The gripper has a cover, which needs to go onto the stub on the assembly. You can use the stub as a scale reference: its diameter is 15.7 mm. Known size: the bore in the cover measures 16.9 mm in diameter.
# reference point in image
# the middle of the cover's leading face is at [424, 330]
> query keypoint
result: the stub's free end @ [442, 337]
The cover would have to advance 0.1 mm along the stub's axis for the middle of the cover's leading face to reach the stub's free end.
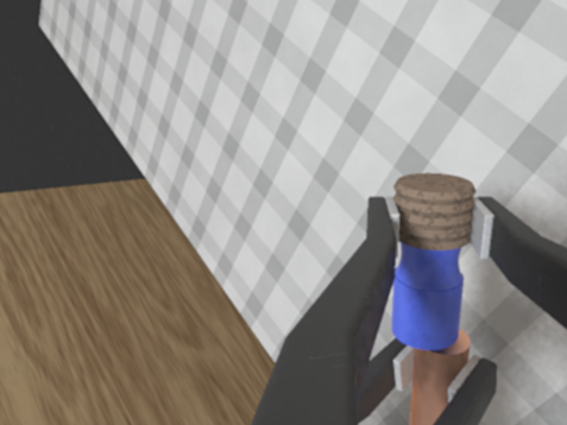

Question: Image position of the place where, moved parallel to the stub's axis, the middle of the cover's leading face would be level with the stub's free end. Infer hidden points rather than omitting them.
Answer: [424, 330]
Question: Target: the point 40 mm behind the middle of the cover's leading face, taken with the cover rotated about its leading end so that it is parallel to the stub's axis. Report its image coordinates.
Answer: [433, 203]
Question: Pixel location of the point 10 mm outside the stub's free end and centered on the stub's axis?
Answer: [444, 307]
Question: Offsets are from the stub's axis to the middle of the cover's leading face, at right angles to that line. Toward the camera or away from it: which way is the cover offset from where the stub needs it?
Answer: Away
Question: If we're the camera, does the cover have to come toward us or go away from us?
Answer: toward us
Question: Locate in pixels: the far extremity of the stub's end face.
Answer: [442, 323]
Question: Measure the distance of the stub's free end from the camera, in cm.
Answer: 14.1 cm
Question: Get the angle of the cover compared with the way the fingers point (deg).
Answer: 90.0°
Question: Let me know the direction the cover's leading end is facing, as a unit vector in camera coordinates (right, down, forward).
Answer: [0.01, 0.95, 0.31]
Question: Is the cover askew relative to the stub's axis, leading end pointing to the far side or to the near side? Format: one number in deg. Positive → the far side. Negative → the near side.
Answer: 0.0
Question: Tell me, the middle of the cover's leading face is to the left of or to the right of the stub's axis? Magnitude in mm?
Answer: Left, 5 mm
